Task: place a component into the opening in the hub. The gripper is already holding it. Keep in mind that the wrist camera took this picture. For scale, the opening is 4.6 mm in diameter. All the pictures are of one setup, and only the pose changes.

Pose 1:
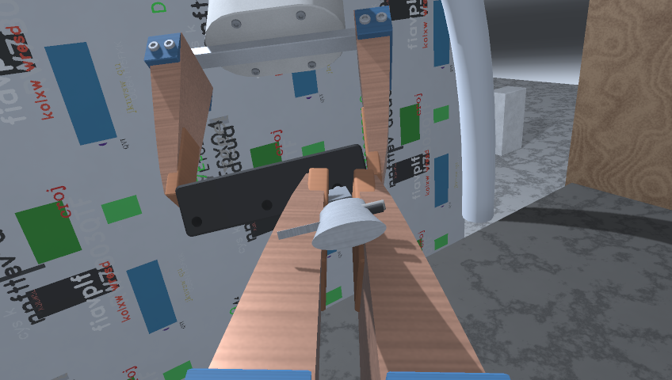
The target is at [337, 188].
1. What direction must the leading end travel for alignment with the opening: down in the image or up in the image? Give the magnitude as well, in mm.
0 mm

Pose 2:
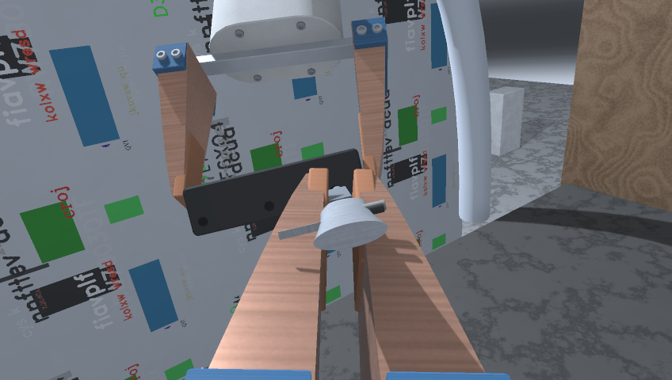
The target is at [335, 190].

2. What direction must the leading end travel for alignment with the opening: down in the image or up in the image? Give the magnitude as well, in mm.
2 mm down

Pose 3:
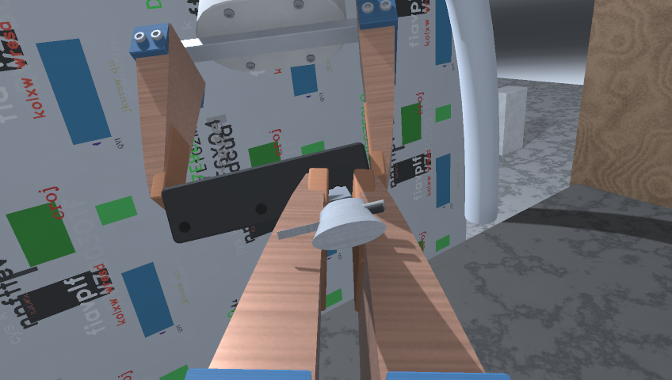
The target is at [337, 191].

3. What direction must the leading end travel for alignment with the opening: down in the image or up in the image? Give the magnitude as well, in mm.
0 mm

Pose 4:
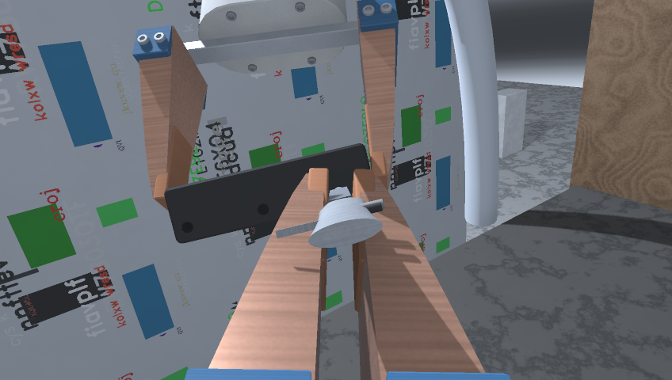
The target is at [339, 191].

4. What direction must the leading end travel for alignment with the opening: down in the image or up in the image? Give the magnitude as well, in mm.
0 mm

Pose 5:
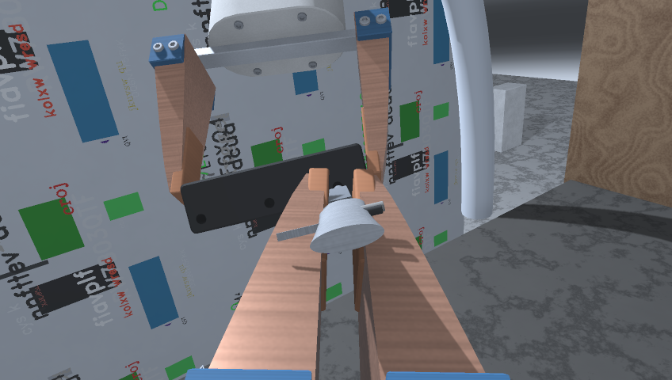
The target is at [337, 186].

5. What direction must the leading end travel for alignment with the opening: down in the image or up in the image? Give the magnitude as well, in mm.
0 mm

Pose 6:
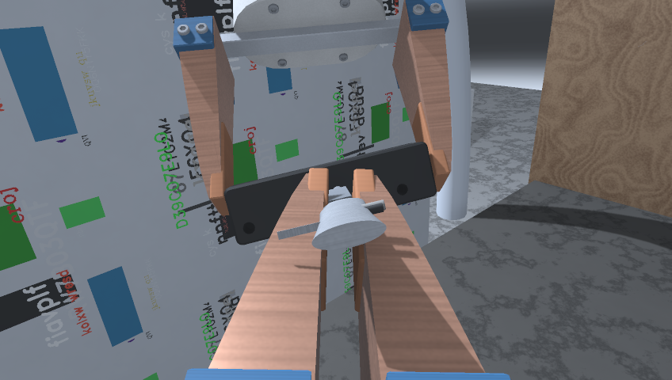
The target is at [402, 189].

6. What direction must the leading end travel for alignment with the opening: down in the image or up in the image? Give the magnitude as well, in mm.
0 mm

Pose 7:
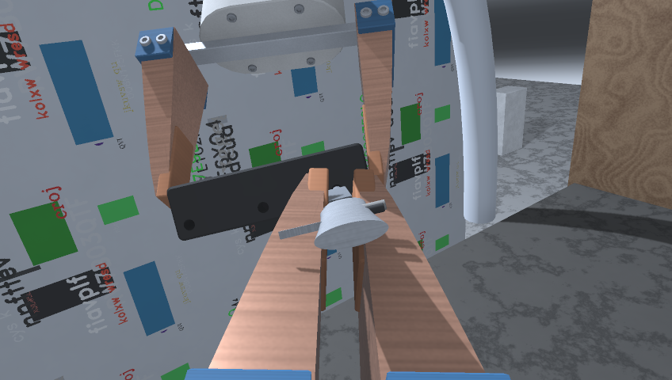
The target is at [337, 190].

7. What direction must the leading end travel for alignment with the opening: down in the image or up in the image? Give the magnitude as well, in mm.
0 mm
